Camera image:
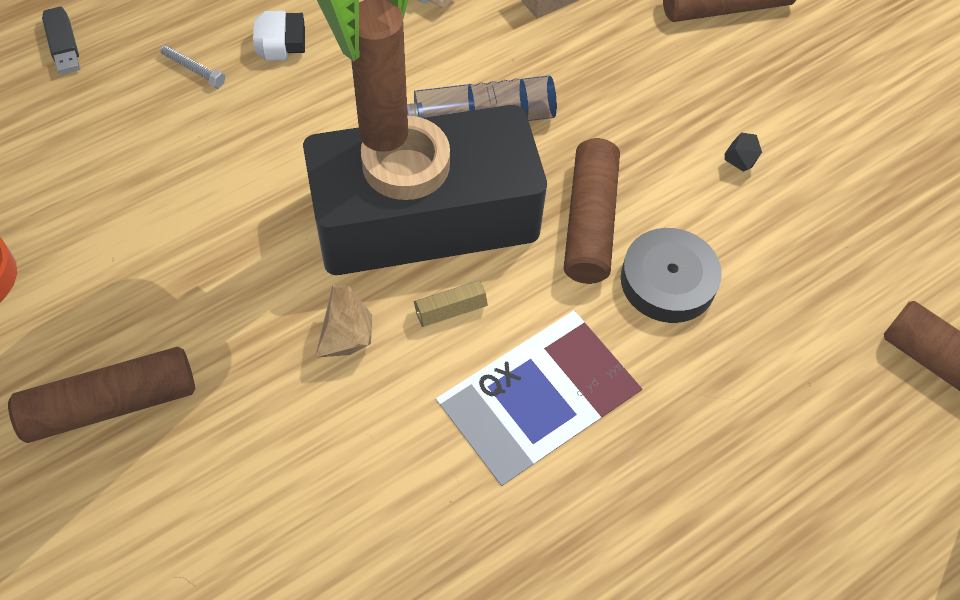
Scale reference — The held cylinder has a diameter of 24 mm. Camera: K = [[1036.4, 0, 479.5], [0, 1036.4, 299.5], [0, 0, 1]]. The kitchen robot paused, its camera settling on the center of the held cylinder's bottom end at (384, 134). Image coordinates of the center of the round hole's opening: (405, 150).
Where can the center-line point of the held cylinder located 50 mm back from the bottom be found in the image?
(378, 64)
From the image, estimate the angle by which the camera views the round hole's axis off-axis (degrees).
38°
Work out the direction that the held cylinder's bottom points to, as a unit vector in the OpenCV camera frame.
[-0.03, 0.50, 0.87]
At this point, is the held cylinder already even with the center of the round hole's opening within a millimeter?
yes
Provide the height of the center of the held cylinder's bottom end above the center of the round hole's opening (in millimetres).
1 mm
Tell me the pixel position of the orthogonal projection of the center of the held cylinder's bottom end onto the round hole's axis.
(405, 149)
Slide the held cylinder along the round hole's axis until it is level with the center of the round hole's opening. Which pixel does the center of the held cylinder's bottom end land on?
(384, 135)
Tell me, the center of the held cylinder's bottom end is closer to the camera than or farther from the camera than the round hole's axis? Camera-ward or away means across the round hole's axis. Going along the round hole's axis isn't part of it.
farther
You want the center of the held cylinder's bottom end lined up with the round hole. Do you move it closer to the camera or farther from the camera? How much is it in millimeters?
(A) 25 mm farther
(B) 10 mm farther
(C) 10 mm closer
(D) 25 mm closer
C
